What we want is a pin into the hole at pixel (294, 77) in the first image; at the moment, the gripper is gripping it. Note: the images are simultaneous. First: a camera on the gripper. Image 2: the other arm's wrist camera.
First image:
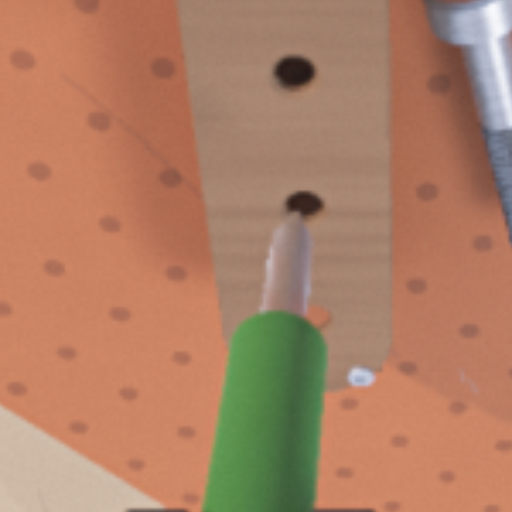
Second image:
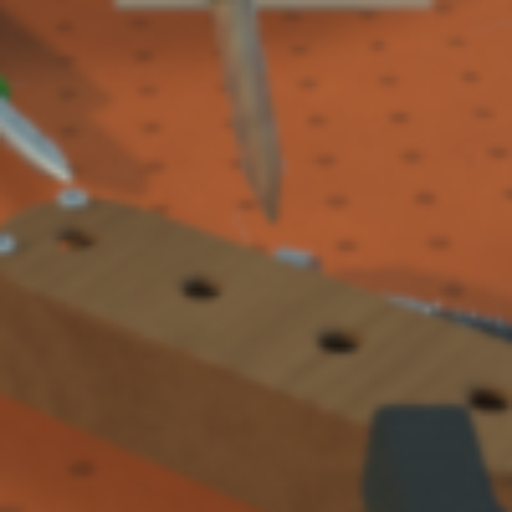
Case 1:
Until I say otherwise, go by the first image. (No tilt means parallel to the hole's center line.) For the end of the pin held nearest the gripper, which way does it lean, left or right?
left
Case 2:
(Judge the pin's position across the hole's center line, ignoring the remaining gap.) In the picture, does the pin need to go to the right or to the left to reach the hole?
It needs to go to the left.
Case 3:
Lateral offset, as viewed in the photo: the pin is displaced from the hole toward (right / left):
Right
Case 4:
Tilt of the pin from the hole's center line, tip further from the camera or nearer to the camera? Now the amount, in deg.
13° further
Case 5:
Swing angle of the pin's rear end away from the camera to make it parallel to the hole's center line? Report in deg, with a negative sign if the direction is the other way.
13
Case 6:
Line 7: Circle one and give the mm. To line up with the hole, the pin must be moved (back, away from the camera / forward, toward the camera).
Forward, toward the camera, 12.0 mm
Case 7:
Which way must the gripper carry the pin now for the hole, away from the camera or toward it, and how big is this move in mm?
Toward the camera, 12.0 mm.
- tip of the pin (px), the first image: (296, 213)
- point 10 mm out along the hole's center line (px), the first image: (292, 123)
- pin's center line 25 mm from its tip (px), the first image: (284, 307)
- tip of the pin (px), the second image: (274, 225)
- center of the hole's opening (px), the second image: (202, 285)
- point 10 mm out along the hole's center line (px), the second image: (203, 224)
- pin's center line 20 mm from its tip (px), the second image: (247, 87)
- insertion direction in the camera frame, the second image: [0.06, 0.81, 0.58]
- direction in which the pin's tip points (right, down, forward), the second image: [0.24, 0.86, 0.44]
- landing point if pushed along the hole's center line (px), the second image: (271, 312)
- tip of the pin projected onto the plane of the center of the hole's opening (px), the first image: (299, 148)
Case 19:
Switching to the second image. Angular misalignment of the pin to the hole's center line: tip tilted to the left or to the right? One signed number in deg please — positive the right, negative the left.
11
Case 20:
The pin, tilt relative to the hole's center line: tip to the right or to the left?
right
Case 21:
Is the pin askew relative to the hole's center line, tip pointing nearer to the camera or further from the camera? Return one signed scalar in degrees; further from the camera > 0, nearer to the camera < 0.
-7
